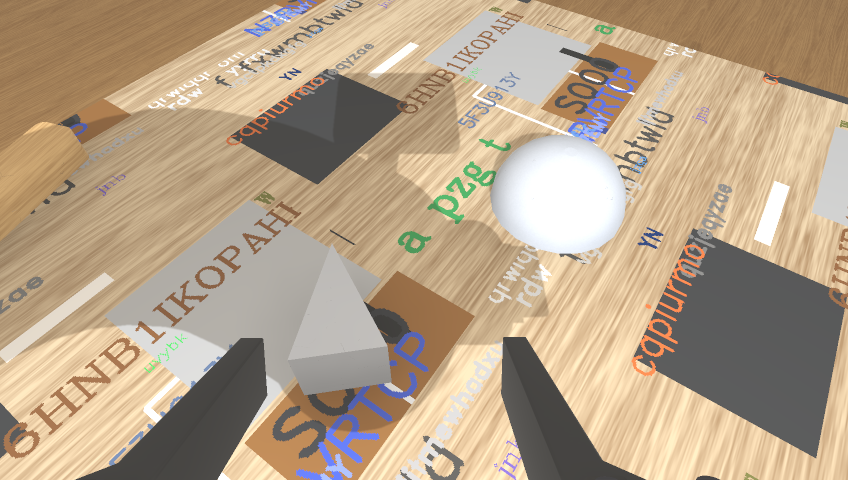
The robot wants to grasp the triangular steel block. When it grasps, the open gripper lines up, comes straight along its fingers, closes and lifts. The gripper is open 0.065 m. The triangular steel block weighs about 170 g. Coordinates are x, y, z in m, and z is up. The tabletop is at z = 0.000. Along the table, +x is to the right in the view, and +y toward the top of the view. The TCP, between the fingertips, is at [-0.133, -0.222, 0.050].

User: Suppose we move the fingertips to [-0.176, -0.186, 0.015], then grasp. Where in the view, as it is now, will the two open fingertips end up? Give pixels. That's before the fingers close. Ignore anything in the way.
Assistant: [190, 317] and [364, 316]

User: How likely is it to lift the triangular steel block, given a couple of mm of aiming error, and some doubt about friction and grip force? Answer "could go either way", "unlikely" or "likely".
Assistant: unlikely

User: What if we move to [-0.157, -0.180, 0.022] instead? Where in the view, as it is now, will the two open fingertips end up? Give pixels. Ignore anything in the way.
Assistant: [238, 293] and [414, 292]
